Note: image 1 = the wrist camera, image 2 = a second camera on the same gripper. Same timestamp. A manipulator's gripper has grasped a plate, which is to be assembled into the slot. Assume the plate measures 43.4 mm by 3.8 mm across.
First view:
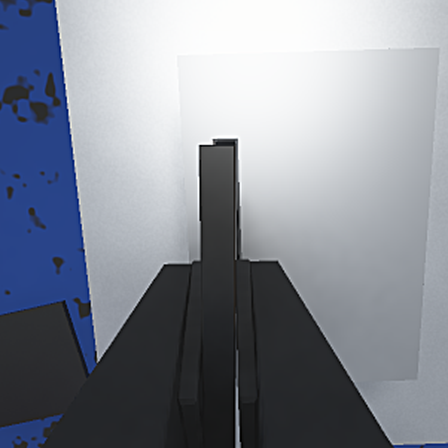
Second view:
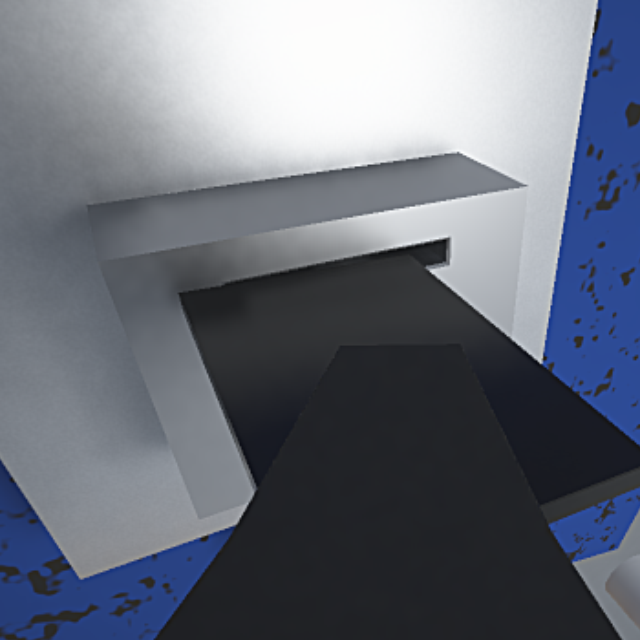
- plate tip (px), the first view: (229, 270)
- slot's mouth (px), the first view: (228, 236)
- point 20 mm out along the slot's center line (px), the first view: (227, 241)
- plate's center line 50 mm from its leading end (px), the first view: (223, 313)
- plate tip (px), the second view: (303, 281)
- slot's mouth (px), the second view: (346, 273)
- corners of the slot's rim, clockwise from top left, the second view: (225, 285), (448, 240), (447, 263), (231, 310)
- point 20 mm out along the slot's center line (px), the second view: (389, 319)
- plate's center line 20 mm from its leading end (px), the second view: (342, 330)
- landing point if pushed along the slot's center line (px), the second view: (303, 281)
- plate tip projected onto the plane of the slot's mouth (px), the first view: (229, 270)

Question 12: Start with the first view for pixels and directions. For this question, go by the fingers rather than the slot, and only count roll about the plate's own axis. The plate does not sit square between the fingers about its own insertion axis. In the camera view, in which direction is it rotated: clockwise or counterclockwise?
Clockwise

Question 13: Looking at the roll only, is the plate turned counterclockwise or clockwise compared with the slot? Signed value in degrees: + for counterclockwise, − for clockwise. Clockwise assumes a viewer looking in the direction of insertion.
-2

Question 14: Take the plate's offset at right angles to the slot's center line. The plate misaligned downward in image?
Yes

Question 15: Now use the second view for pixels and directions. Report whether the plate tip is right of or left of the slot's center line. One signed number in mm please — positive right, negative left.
-8.5

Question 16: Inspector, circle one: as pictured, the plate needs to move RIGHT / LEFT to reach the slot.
Right
